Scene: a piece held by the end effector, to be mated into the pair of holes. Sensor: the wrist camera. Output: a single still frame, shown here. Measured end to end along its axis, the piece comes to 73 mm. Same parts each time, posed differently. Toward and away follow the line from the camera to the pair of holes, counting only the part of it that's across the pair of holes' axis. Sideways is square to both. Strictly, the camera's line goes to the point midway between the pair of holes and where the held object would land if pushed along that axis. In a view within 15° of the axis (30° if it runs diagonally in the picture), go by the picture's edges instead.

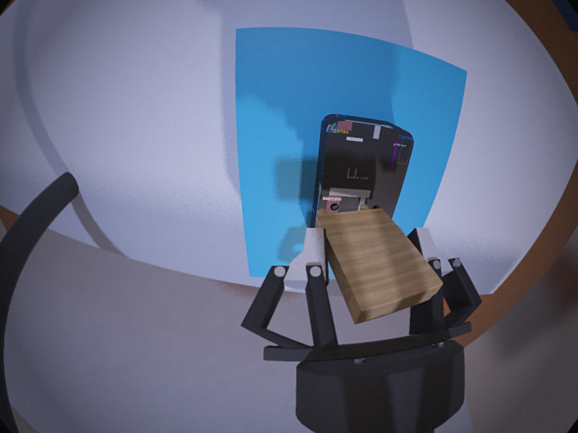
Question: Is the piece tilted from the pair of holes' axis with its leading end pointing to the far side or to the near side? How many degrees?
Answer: Near side, 5°

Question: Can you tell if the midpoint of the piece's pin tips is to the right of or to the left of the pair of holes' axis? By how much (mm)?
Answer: Left, 8 mm

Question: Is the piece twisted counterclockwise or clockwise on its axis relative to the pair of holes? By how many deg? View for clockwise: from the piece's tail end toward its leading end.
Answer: Counterclockwise, 2°

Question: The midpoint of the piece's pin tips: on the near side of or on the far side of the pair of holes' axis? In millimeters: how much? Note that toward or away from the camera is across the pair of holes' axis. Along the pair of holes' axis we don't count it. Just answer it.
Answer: Near side, 5 mm

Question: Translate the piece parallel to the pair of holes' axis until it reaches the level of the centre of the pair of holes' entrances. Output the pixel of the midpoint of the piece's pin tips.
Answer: (342, 206)

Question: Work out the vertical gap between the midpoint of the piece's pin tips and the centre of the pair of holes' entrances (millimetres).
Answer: 4 mm

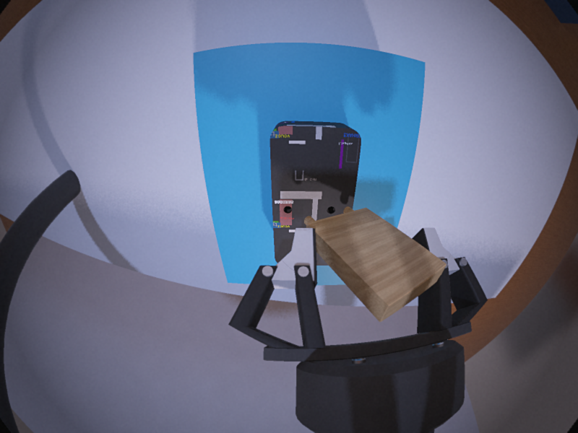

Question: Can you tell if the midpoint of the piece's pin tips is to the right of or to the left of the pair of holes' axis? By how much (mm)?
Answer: Right, 11 mm

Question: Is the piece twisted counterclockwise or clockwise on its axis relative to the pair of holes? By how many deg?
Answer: 0°

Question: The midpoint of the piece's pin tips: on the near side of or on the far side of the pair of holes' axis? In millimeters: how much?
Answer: 0 mm

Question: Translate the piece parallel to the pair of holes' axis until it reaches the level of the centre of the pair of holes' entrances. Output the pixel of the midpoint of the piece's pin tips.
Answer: (325, 206)

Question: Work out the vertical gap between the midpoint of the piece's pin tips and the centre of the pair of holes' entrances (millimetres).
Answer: 10 mm
